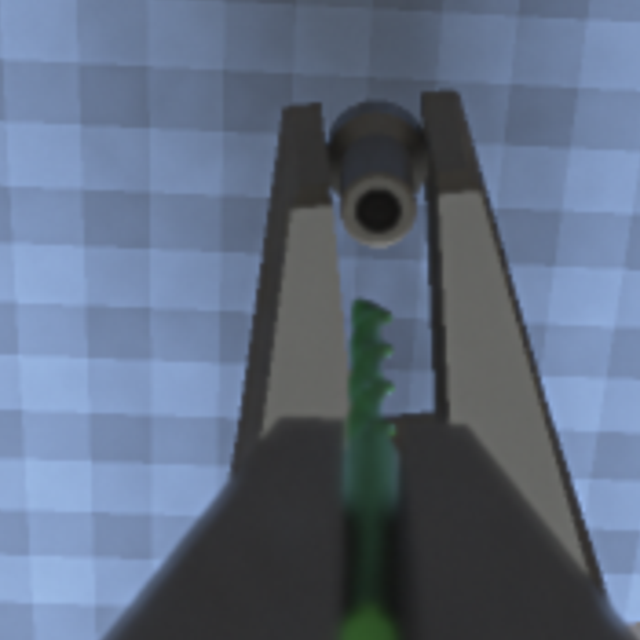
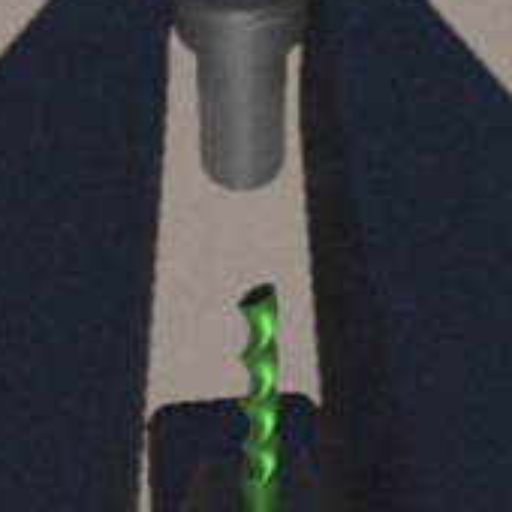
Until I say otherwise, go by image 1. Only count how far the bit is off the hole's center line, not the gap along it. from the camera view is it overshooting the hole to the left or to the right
to the left
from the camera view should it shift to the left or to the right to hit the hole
to the right
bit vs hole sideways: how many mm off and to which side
1 mm, left
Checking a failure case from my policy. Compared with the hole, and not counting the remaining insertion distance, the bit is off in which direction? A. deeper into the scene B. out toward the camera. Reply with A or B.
A
